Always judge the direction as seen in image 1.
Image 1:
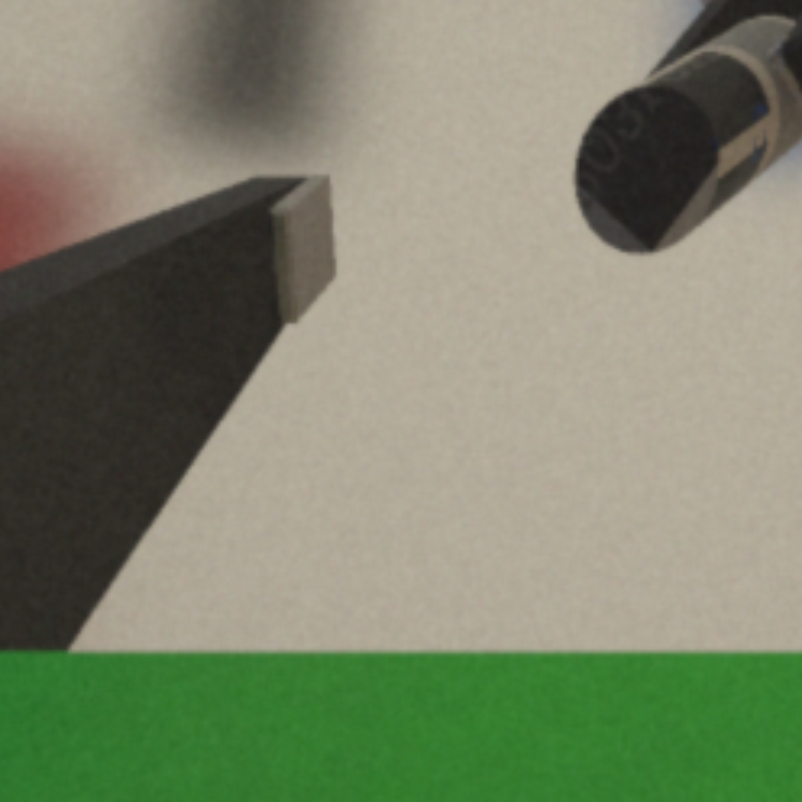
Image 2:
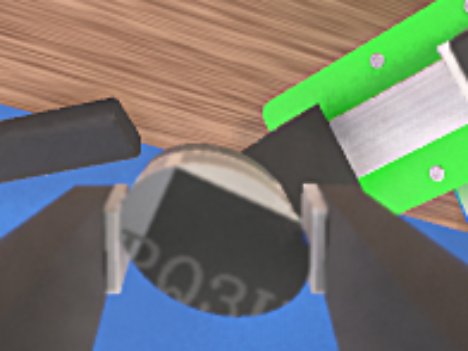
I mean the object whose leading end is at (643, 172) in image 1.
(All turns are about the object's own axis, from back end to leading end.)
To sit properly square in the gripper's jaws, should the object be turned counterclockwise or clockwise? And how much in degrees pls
24° clockwise
